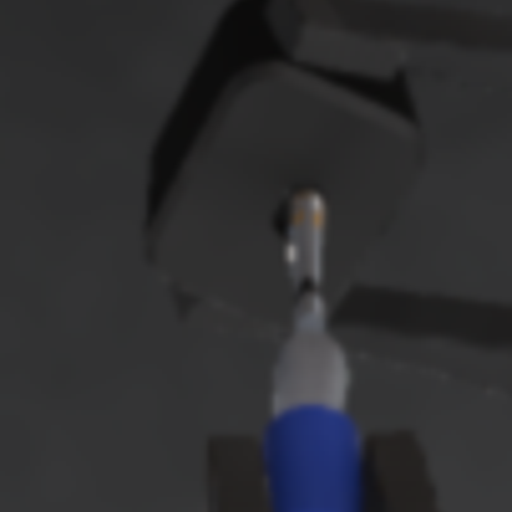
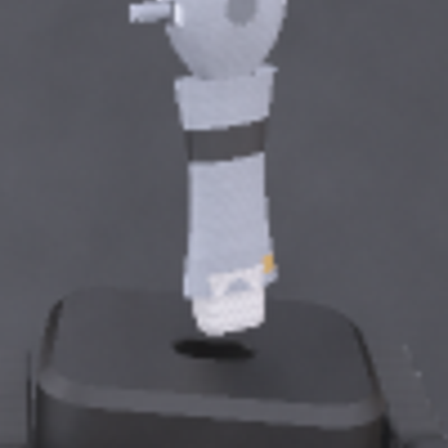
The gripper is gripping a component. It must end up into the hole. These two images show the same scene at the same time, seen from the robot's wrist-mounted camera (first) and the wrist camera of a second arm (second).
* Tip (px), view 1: (304, 214)
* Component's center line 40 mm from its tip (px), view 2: (223, 27)
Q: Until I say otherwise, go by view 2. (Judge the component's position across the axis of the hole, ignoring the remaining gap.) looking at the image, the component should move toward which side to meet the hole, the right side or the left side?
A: the left side
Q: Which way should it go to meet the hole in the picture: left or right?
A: Left
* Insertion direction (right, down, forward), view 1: [0.06, -0.56, 0.82]
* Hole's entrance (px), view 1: (297, 212)
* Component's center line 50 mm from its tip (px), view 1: (310, 424)
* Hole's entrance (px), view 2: (213, 348)
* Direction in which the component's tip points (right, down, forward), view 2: [0.09, 0.94, 0.34]
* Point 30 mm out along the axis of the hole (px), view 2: (233, 135)
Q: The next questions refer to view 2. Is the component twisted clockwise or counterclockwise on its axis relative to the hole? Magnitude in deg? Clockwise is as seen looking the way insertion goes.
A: Counterclockwise, 24.6 deg
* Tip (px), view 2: (230, 322)
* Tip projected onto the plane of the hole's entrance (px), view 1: (303, 203)
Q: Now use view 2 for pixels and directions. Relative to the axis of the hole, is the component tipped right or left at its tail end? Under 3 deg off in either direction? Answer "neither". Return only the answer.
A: Left
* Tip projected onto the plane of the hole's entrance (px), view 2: (228, 349)
